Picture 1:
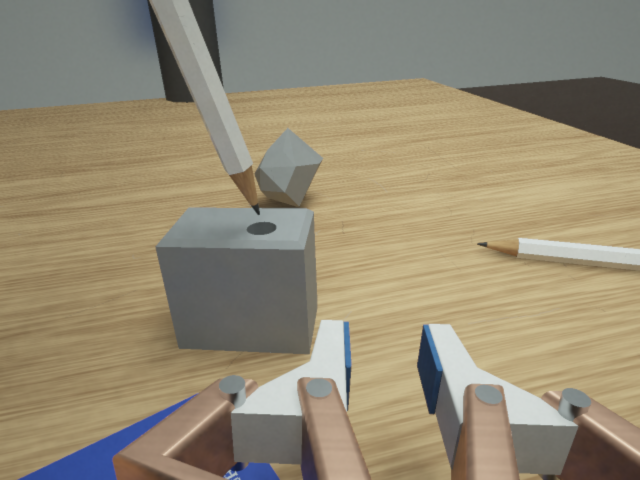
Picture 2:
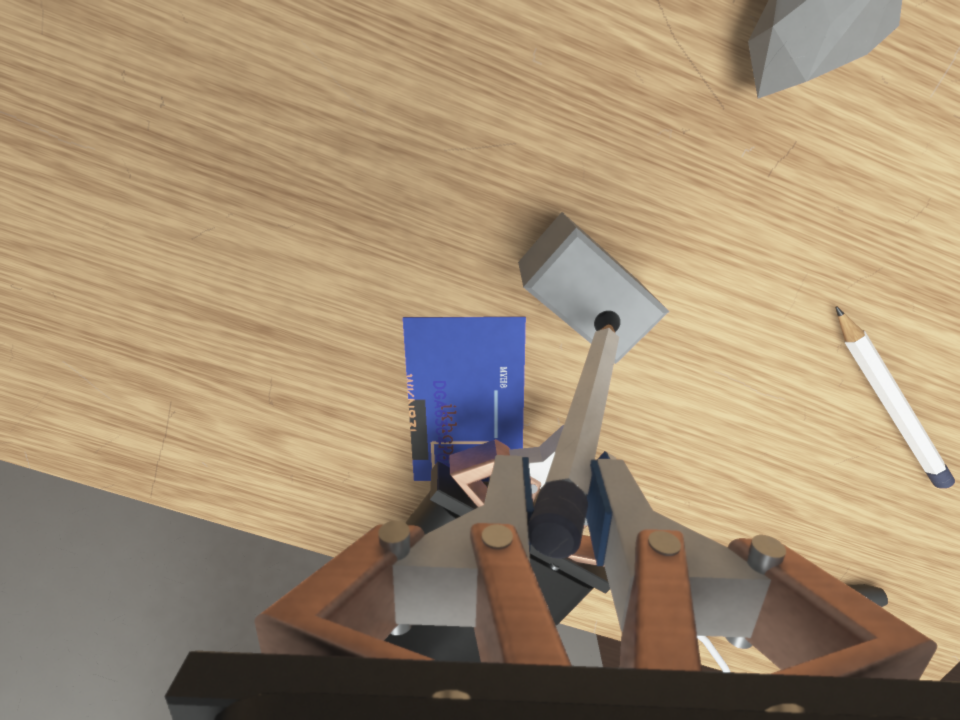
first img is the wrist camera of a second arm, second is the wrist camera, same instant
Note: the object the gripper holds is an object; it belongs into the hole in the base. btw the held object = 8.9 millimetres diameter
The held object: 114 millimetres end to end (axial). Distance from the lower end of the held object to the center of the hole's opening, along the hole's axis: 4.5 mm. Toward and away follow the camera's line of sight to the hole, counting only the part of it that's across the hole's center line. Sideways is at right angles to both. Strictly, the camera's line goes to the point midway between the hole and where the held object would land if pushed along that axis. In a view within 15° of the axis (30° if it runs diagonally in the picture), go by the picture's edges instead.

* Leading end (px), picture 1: [258, 214]
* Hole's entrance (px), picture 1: [261, 228]
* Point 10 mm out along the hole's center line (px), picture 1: [258, 198]
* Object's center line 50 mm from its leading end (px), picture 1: [190, 51]
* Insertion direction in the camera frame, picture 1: [0.03, 0.88, 0.47]
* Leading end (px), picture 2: [609, 324]
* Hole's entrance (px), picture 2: [607, 323]
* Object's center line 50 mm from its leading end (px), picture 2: [594, 381]
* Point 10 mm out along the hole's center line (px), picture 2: [613, 332]
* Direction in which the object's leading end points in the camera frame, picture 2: [0.29, -0.36, 0.89]
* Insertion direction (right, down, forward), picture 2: [0.02, -0.39, 0.92]
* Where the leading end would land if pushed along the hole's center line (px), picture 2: [607, 320]
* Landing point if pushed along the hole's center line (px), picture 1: [260, 227]

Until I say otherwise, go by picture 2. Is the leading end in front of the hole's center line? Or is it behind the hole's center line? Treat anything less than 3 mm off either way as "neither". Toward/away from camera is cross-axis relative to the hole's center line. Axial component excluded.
neither

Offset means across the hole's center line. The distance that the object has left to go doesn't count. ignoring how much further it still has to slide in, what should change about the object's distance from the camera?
make it farther

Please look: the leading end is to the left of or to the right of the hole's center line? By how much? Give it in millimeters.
Right, 0.5 mm

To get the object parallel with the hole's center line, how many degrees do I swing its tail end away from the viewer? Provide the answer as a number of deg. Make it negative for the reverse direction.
9.5

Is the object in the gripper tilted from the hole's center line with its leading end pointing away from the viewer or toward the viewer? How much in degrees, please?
Away, 9.5°

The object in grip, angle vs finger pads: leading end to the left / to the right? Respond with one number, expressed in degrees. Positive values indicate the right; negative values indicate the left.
15.9

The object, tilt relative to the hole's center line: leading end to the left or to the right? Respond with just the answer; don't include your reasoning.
Right

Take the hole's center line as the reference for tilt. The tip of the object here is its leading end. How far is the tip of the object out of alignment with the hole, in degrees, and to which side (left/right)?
12.8 degrees, right
